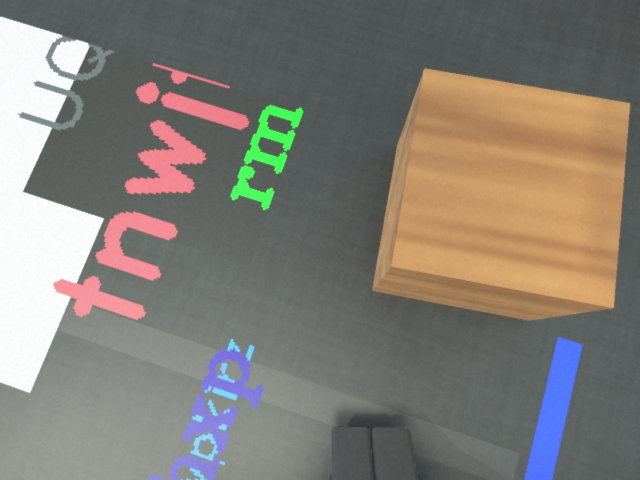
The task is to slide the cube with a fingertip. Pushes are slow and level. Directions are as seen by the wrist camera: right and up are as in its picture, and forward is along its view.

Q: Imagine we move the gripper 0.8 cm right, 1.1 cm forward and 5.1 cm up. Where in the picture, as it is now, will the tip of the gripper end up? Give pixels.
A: (396, 214)

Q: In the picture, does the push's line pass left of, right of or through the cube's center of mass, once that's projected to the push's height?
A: Left of it

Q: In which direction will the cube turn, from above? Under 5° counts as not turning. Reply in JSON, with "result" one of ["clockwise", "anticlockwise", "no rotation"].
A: {"result": "clockwise"}

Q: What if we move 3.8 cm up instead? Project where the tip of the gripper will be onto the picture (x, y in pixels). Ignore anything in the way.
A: (369, 270)
